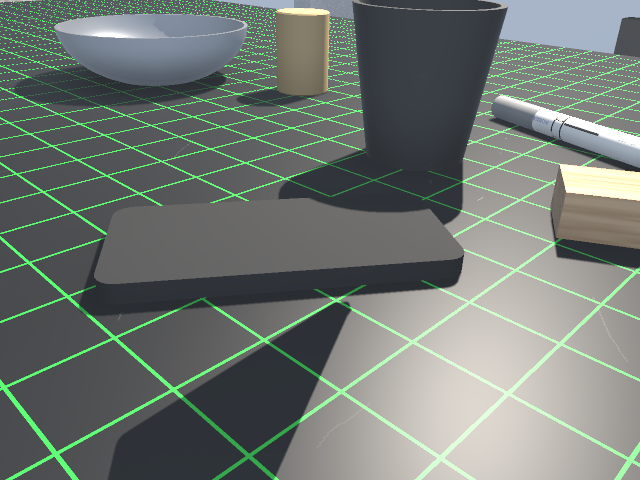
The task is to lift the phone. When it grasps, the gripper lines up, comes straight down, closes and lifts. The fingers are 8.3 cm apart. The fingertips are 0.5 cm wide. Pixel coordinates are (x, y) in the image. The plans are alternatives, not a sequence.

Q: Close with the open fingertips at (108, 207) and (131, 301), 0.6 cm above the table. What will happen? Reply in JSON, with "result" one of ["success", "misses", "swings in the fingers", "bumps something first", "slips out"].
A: {"result": "slips out"}

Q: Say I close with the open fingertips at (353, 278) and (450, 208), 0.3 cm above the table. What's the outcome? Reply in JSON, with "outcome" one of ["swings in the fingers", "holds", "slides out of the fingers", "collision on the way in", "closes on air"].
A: {"outcome": "collision on the way in"}

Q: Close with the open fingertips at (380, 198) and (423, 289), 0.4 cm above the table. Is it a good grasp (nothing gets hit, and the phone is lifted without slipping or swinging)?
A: Yes.

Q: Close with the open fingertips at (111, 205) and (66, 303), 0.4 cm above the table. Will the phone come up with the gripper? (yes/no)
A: no

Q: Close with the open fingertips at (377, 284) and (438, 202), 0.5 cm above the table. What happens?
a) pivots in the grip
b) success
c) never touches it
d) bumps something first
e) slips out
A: e

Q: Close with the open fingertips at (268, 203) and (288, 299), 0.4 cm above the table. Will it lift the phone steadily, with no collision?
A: Yes.

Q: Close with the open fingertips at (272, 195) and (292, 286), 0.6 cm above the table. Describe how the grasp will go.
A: It's held firmly, and lifts cleanly.
